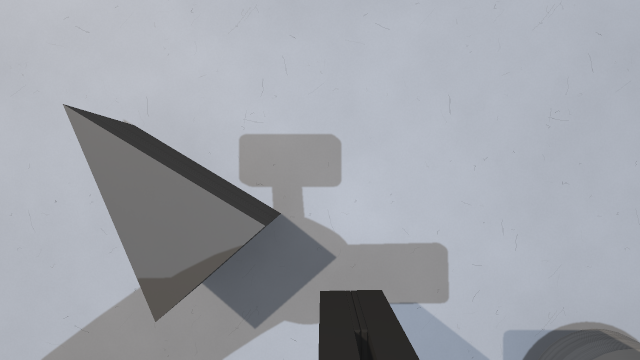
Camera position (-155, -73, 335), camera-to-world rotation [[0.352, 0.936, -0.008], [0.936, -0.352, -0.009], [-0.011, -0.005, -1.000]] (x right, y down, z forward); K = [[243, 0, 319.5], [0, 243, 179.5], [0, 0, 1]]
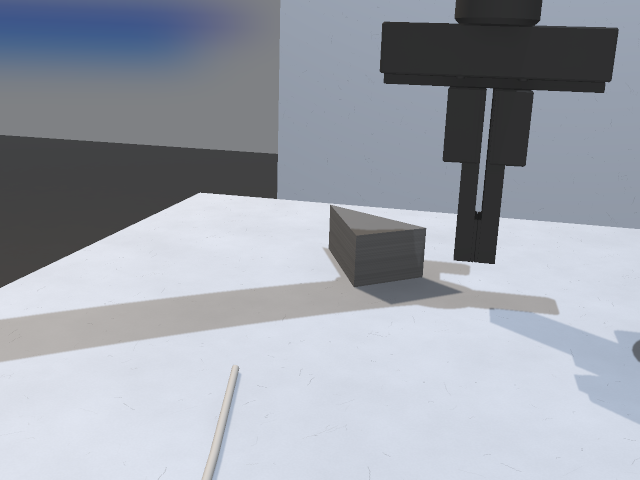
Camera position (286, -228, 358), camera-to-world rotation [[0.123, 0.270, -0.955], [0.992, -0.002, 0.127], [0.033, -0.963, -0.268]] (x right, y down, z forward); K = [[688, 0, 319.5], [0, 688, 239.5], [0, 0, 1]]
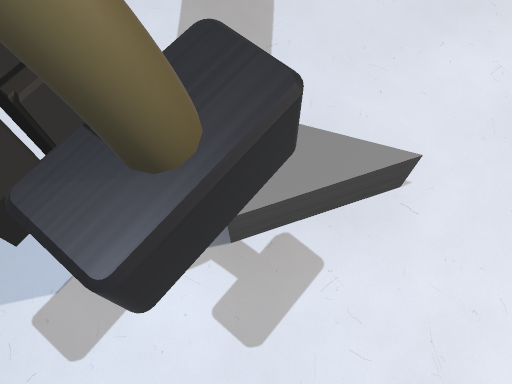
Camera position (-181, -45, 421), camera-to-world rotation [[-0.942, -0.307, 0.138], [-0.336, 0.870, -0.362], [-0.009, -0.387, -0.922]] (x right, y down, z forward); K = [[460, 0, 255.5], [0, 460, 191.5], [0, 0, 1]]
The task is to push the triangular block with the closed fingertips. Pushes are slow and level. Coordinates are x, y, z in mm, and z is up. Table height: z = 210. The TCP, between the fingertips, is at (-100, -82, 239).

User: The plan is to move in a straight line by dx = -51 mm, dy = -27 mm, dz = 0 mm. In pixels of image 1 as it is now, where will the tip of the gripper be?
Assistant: (242, 223)

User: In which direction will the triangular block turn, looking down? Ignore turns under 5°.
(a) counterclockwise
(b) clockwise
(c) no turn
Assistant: a
